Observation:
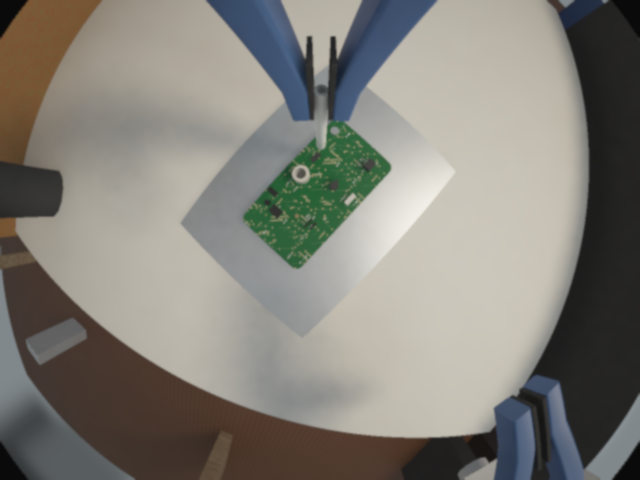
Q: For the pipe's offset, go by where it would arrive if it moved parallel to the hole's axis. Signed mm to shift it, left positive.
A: 16 mm
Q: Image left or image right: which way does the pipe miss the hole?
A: Image right
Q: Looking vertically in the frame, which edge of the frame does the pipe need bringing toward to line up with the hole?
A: The bottom edge
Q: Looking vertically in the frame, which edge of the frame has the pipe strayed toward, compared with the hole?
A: The top edge
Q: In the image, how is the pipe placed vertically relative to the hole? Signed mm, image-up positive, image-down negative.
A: +21 mm
